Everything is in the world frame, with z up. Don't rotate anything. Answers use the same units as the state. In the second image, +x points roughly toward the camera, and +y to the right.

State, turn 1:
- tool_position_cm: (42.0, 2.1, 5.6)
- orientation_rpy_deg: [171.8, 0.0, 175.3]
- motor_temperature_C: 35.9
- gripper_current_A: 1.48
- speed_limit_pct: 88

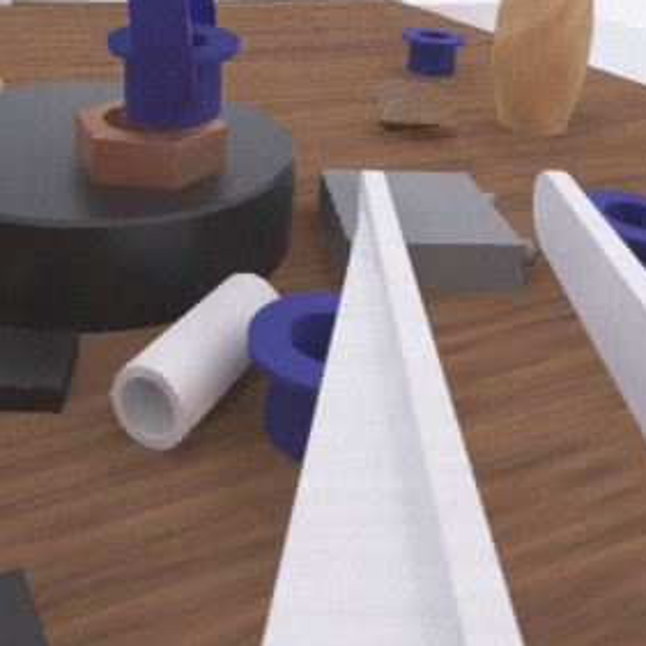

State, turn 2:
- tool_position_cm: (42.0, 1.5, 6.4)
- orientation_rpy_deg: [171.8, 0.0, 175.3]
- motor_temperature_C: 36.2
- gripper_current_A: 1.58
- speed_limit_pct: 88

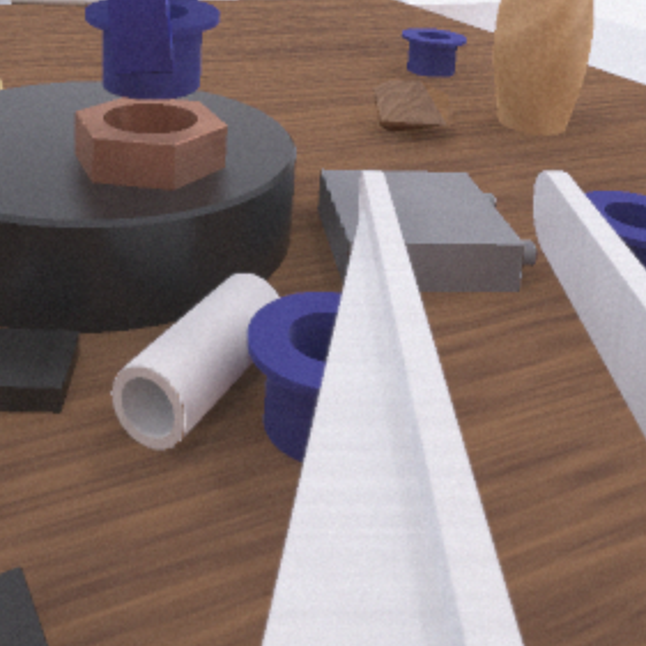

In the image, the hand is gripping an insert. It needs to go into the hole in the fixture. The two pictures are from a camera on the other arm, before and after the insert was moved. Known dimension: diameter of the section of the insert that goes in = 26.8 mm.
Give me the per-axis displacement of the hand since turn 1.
(0.0, -0.6, 0.8)

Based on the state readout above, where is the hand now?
(42.0, 1.5, 6.4)

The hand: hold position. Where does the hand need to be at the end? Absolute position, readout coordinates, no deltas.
(42.0, 1.5, 6.4)
